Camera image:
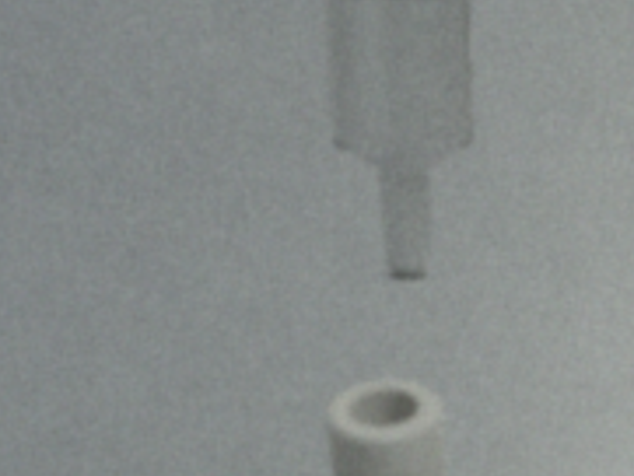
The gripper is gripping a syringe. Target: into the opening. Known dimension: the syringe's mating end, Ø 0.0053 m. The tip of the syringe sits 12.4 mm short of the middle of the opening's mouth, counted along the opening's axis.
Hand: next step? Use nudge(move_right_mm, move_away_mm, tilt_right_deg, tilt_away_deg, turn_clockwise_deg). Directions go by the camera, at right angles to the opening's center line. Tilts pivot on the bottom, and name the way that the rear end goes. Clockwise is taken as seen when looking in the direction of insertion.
nudge(-3.6, -6.0, -2, -15, 0)
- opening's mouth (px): (383, 407)
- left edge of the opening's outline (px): (347, 410)
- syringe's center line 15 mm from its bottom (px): (402, 133)
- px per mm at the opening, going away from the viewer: 5.1
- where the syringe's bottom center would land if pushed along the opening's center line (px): (416, 375)
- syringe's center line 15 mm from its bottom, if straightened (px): (397, 146)
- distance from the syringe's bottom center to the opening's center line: 7.0 mm
